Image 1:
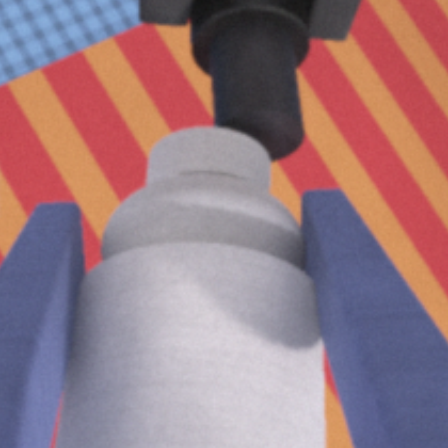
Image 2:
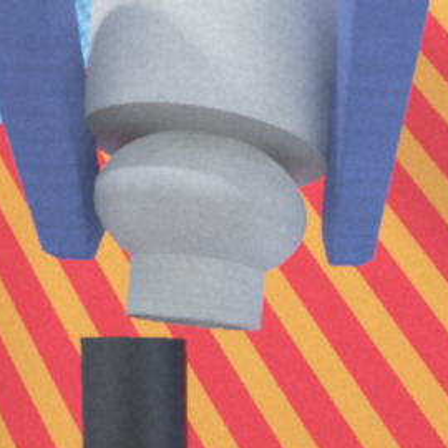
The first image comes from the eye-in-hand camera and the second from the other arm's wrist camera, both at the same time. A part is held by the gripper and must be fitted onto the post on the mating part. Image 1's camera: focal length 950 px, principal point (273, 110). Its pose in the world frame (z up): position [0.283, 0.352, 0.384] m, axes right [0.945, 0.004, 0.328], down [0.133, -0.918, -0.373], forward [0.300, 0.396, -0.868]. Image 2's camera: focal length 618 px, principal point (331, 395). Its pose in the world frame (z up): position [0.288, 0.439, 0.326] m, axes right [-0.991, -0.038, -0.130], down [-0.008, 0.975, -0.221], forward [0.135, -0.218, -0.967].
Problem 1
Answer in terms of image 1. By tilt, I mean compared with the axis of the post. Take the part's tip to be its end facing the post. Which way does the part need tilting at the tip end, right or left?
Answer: Left
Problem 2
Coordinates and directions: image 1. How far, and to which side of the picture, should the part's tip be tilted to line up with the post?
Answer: 6° to the left
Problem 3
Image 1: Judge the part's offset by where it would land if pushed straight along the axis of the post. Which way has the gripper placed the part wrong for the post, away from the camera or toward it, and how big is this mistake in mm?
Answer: Away from the camera, 2.4 mm.
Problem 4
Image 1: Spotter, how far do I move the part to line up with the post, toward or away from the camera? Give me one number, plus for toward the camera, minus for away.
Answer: +2.4 mm
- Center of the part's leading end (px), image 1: (209, 162)
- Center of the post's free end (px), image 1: (259, 138)
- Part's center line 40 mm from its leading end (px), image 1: (195, 391)
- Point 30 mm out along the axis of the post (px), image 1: (275, 298)
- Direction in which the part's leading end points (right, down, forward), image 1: [0.01, -0.79, 0.62]
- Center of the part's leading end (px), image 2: (194, 323)
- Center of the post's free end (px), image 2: (134, 338)
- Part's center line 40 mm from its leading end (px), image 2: (217, 65)
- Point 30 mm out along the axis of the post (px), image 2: (131, 134)
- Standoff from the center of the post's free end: 2.5 mm
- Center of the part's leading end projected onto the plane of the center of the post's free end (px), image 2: (194, 339)
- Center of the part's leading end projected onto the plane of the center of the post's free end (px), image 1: (209, 150)
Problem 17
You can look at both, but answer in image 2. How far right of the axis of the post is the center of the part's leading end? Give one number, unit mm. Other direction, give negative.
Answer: +8.8
